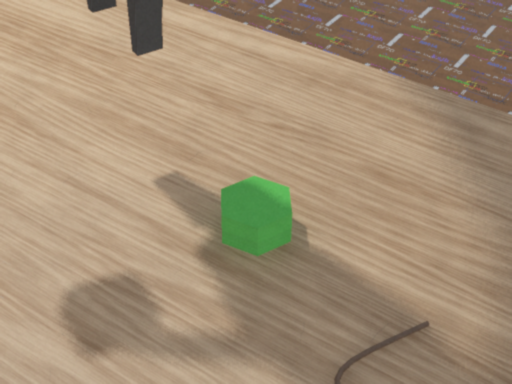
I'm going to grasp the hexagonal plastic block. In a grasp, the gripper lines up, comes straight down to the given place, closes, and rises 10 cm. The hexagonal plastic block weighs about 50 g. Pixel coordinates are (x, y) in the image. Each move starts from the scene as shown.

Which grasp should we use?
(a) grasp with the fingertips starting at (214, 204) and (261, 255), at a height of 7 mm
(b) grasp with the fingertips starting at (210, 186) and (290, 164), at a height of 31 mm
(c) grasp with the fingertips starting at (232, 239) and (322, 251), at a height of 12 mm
(a)

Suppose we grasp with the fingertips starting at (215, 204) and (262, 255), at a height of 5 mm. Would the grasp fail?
No.

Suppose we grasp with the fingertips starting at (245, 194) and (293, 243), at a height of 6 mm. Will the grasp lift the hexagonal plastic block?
Yes

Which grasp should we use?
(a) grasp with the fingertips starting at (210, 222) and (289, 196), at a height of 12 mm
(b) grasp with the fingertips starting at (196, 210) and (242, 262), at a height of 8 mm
(a)

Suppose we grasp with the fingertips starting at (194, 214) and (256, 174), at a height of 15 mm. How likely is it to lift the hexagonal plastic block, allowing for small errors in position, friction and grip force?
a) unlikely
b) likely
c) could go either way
c

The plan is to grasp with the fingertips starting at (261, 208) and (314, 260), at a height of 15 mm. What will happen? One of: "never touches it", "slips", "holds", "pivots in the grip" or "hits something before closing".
hits something before closing
